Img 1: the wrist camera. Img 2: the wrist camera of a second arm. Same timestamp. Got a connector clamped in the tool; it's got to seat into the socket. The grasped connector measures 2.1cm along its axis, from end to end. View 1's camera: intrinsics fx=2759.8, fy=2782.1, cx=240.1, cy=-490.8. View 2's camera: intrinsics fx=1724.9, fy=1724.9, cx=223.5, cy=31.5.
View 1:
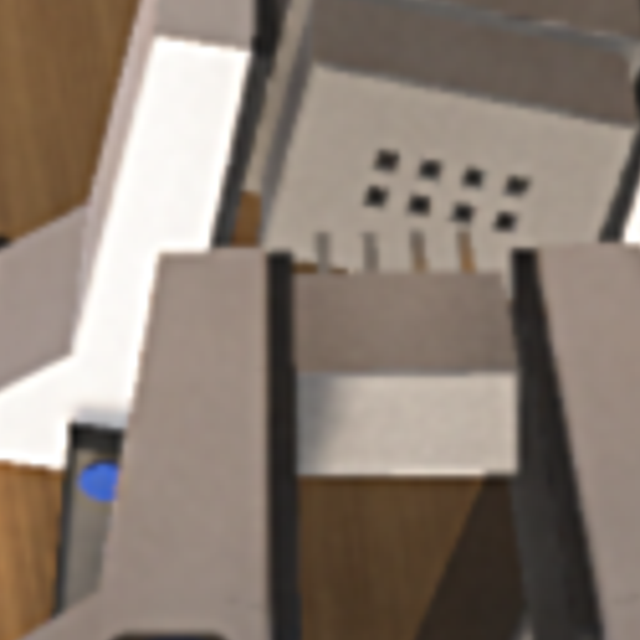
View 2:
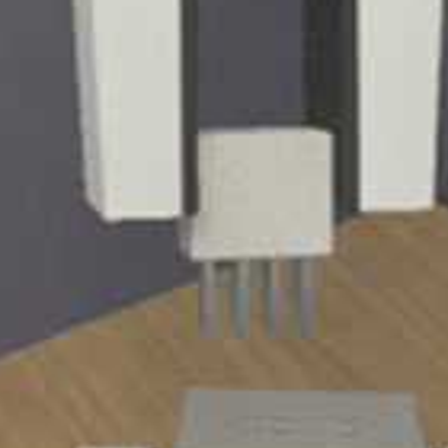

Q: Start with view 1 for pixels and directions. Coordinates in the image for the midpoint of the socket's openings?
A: (447, 192)
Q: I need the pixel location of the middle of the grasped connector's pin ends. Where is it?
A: (392, 258)
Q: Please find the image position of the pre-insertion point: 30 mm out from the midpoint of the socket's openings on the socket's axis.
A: (468, 473)
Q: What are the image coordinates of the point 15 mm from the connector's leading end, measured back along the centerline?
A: (402, 371)
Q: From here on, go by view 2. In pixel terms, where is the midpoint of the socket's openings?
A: (299, 423)
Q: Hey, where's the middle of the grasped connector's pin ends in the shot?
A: (255, 330)
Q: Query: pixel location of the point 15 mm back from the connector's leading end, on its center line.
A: (254, 191)
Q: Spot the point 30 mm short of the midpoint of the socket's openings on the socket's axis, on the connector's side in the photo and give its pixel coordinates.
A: (303, 152)
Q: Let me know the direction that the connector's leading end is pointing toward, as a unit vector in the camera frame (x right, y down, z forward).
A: [0.01, 1.00, 0.02]
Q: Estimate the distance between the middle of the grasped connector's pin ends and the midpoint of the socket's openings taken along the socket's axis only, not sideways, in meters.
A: 0.0100
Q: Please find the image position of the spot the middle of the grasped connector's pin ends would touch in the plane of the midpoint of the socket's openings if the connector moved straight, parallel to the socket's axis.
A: (254, 419)
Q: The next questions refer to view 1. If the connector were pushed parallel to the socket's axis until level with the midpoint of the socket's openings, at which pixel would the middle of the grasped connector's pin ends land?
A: (388, 173)
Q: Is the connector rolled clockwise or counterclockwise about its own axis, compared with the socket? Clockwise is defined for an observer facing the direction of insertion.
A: counterclockwise
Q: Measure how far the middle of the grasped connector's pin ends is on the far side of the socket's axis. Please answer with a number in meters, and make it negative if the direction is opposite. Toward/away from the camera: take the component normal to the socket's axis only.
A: -0.0021
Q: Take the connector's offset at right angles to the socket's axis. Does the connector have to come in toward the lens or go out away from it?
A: out
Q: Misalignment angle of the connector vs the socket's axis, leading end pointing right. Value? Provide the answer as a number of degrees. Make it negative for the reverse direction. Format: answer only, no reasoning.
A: -1
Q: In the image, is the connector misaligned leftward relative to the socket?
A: Yes
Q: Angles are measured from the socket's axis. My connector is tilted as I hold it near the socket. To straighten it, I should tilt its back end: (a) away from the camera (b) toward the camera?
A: a
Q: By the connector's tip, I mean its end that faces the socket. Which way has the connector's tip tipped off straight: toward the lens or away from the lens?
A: Away from the lens, by 9°.
